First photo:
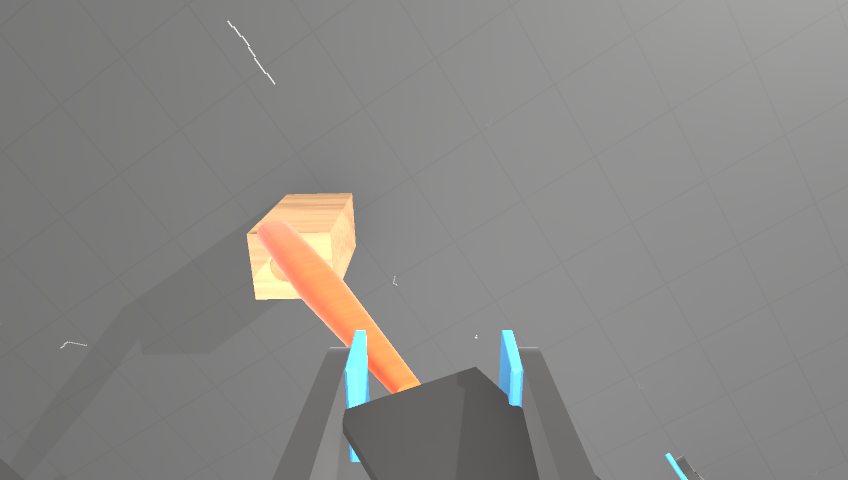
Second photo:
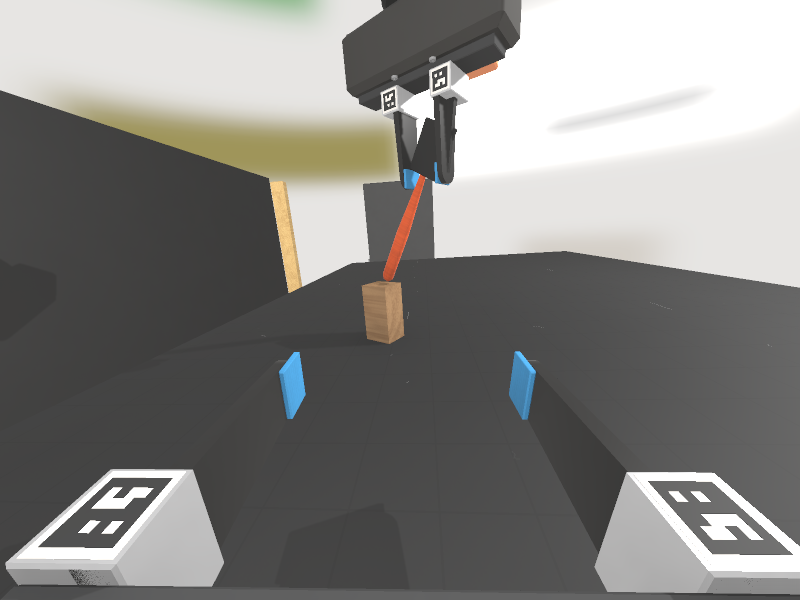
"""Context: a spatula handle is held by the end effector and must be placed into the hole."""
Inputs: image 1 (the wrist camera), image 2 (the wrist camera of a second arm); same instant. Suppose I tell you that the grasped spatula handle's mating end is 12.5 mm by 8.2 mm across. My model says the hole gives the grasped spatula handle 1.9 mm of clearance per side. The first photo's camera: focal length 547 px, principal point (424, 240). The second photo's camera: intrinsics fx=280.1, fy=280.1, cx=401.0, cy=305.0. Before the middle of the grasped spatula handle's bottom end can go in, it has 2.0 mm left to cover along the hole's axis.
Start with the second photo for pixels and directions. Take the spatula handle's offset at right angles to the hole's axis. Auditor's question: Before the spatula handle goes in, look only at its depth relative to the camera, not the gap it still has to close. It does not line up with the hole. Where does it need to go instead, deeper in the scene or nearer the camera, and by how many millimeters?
Nearer the camera, 14.8 mm

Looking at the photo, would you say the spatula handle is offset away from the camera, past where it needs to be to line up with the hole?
Yes

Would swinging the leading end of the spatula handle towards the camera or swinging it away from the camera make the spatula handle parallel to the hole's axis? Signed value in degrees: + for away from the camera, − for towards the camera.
-22
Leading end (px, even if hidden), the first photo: (271, 229)
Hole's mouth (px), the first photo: (291, 266)
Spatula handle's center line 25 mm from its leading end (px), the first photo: (291, 252)
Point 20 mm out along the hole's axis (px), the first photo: (277, 289)
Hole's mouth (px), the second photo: (381, 284)
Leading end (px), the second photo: (386, 279)
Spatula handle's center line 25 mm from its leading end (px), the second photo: (393, 258)
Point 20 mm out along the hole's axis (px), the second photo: (379, 264)
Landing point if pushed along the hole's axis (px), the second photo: (386, 281)
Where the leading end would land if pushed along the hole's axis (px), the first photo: (273, 227)

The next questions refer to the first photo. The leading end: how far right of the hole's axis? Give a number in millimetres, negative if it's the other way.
-5.4

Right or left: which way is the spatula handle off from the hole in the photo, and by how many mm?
Left, 5.4 mm

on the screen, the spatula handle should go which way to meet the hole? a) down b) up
a

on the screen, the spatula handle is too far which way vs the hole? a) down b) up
b
